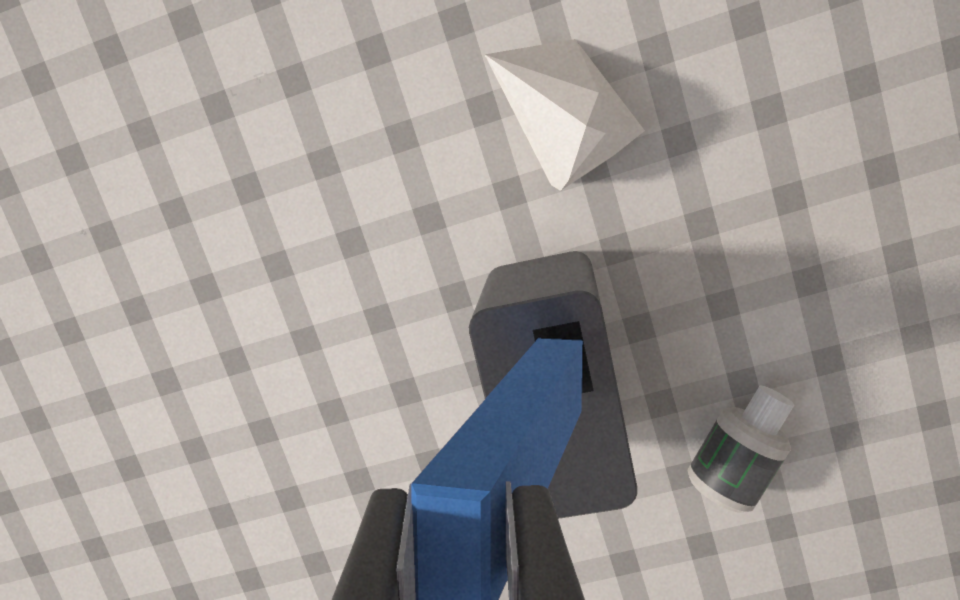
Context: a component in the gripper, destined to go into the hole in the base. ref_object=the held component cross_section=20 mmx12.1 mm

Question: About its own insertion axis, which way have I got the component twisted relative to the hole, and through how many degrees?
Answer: Clockwise, through 12 degrees.

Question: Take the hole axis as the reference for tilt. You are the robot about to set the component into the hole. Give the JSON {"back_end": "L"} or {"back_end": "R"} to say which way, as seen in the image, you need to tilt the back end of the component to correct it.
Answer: {"back_end": "R"}

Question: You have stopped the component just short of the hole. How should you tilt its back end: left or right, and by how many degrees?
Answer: Right, 9°

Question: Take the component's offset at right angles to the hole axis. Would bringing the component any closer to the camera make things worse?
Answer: No

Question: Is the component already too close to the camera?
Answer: No

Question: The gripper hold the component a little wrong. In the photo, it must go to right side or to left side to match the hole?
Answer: Right side

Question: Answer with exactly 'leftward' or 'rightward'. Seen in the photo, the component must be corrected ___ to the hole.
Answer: rightward

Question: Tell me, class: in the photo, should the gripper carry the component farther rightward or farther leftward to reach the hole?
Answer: It should carry it farther rightward.

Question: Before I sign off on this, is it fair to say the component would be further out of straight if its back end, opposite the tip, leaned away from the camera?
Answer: No

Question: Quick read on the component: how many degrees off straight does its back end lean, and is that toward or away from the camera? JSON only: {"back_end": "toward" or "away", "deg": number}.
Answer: {"back_end": "toward", "deg": 5}

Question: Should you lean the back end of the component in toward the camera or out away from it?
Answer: away
